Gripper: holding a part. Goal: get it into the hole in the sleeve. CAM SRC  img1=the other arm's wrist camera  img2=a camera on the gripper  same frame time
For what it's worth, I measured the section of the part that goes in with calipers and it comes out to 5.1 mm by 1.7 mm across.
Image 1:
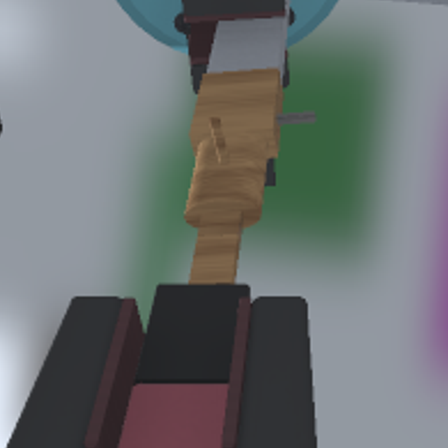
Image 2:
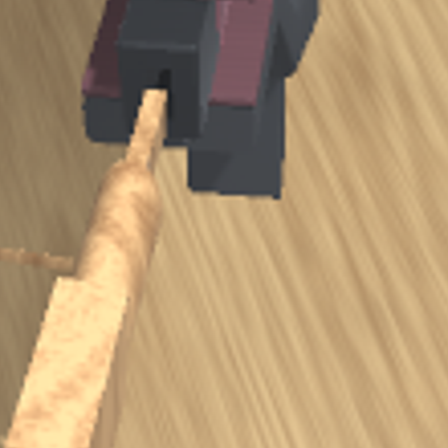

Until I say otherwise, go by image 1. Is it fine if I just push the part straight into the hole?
No. Turn the part 5 degrees counterclockwise, as seen from its back end. Then slide it straight in.
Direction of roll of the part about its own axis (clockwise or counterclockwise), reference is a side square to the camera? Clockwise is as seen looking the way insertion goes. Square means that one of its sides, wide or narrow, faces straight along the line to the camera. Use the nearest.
Clockwise
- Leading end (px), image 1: (211,288)
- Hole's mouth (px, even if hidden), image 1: (206,302)
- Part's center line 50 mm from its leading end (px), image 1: (248,55)
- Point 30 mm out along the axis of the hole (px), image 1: (233,142)
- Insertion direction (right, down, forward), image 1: [0.00, 0.66, -0.75]
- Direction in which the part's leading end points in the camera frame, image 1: [0.00, 0.67, -0.74]
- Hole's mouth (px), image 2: (159,94)
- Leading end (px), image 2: (155,112)
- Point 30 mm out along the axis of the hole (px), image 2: (96,351)
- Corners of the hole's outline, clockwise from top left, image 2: (144,67), (170,69), (173,120), (148,119)
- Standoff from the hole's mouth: 2.1 mm
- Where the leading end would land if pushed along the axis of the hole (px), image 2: (159,96)
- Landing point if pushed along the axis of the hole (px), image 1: (208,302)
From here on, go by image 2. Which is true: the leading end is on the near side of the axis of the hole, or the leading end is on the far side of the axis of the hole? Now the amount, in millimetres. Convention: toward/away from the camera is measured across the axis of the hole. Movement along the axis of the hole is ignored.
Far side, 0.2 mm
